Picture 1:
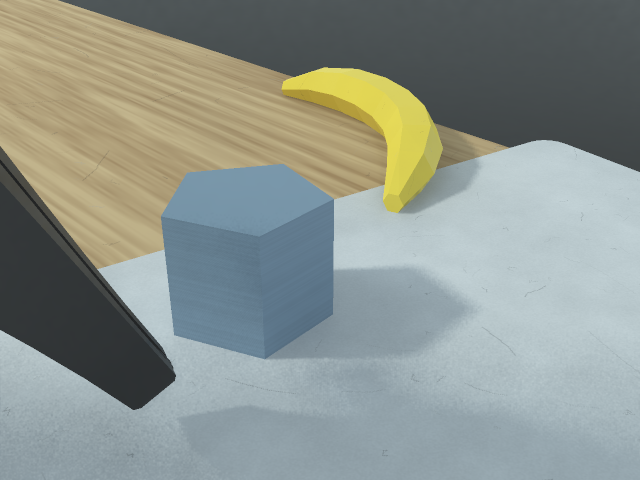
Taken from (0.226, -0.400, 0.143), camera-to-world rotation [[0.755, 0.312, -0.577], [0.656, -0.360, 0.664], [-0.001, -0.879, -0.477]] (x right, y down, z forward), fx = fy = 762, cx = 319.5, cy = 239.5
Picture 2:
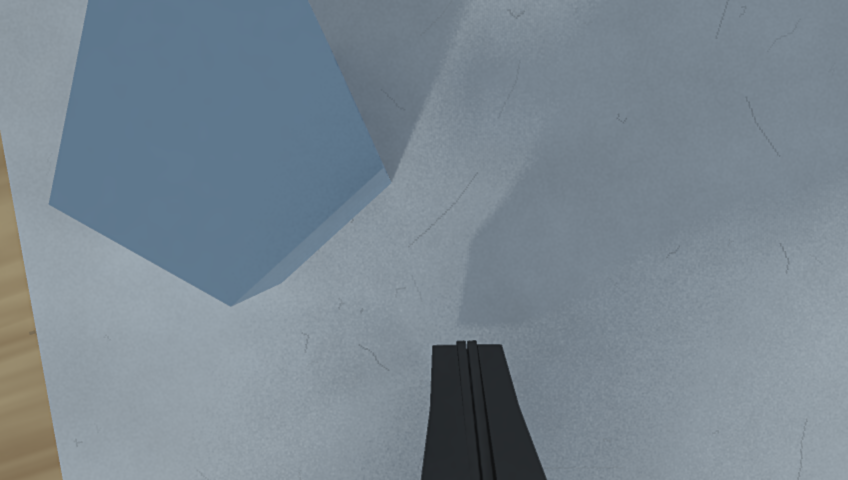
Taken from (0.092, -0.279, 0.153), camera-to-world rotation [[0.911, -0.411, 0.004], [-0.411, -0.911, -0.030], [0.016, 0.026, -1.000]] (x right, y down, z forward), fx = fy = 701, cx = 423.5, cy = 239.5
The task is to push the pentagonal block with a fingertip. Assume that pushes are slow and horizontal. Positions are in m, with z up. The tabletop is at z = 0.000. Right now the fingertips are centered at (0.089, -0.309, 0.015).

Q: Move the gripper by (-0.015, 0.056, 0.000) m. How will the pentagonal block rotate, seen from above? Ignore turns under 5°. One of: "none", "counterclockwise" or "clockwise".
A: counterclockwise

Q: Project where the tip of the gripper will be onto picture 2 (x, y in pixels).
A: (278, 137)

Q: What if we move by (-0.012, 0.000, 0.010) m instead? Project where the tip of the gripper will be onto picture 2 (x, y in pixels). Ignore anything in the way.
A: (409, 403)
